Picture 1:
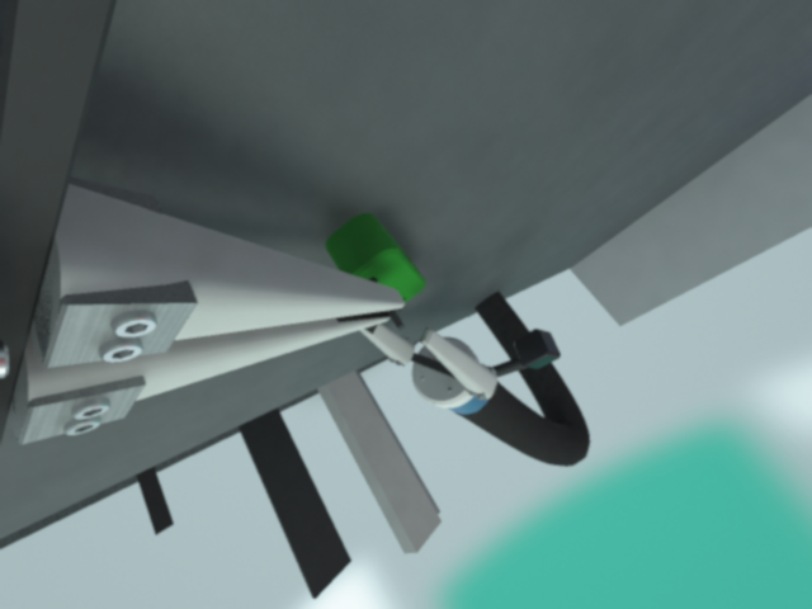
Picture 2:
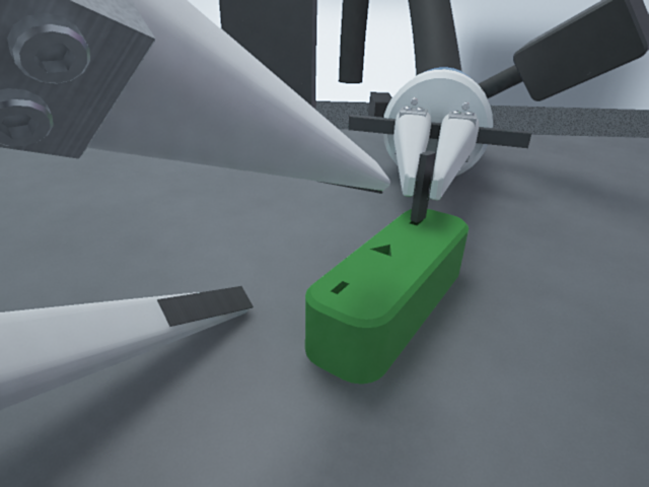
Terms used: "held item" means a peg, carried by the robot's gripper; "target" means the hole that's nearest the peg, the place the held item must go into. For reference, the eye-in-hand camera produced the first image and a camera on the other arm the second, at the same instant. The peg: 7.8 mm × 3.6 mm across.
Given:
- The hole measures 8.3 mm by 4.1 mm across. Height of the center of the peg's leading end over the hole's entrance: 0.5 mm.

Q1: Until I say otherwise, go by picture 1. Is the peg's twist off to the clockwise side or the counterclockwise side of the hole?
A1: clockwise

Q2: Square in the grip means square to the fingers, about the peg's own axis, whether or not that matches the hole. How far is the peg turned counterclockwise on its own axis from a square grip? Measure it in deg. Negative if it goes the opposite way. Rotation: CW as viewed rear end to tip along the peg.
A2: -27.8

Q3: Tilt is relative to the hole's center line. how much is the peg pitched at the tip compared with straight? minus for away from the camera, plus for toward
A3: -2.2°

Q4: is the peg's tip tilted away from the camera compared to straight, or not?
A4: yes

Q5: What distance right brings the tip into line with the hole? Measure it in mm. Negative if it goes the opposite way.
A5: 0.4

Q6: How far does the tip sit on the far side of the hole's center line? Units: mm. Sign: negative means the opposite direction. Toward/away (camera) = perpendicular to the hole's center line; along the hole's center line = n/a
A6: -1.7

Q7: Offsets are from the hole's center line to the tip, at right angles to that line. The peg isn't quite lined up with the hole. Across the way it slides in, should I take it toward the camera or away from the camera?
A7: away

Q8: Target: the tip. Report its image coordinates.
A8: (371, 280)

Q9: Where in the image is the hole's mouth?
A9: (372, 280)

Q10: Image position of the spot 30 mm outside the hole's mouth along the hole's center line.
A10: (402, 325)

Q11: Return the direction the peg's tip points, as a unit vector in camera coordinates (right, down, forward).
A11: [-0.52, -0.80, 0.29]

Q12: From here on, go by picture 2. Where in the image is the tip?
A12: (418, 219)

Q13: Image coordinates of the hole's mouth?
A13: (416, 221)

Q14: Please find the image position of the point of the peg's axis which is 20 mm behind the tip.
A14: (424, 177)

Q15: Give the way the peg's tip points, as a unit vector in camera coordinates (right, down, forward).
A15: [-0.04, 0.89, 0.45]

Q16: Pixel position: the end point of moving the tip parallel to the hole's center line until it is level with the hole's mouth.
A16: (417, 220)

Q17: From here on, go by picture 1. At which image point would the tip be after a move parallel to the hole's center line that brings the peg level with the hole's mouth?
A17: (371, 280)
